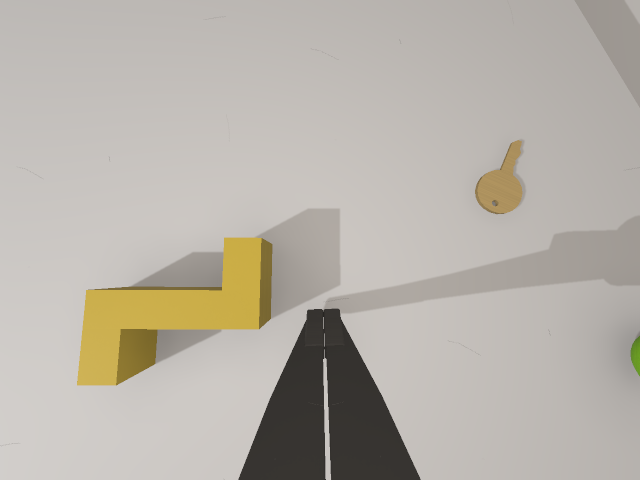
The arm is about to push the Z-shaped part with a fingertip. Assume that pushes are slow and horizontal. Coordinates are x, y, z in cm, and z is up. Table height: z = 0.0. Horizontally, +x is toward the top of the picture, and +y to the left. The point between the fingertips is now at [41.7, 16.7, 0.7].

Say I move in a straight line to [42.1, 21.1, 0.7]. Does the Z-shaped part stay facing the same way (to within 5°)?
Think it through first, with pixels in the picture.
The push goes from [323, 315] to [248, 308].
In the picture, it goes mostly left.
The center of mass is at [187, 305]. Projected to the push's height, it's at [194, 304].
The push's line passes through the center of mass.
Pushing left, through the center of mass, slides it with almost no turn.
Answer: Yes.
